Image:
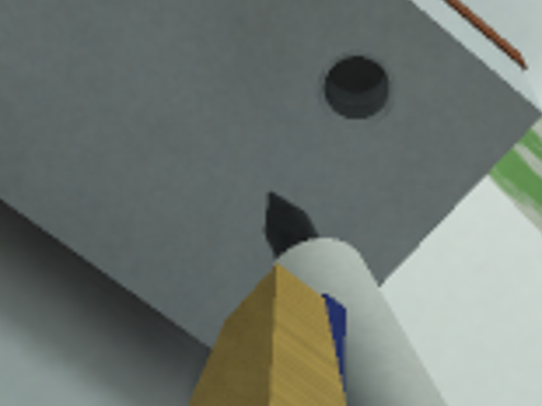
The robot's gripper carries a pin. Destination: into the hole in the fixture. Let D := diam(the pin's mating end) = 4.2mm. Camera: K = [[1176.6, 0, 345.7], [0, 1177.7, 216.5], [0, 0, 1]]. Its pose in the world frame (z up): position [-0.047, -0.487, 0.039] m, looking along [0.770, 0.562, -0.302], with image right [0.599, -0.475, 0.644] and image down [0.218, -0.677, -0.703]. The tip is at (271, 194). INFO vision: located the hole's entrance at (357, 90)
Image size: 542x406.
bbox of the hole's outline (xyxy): [323, 58, 390, 122]
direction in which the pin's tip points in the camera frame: [-0.29, -0.48, 0.83]
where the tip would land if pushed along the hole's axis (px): (275, 169)
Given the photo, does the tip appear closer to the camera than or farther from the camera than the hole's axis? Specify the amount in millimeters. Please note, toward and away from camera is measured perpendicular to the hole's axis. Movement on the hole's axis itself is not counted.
9 mm farther
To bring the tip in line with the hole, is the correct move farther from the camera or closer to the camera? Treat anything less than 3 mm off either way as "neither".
closer
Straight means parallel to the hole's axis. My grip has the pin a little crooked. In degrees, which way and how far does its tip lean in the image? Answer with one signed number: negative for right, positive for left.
17°
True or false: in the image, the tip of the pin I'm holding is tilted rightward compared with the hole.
False
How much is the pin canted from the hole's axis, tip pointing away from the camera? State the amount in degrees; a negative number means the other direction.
-6
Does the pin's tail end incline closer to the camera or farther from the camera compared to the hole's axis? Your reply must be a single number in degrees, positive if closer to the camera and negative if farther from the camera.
-6
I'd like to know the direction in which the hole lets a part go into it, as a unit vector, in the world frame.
[0.62, 0.78, 0.00]
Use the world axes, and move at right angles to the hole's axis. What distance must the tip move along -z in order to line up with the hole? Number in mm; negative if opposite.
-11
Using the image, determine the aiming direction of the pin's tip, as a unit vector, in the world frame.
[0.36, 0.93, -0.09]
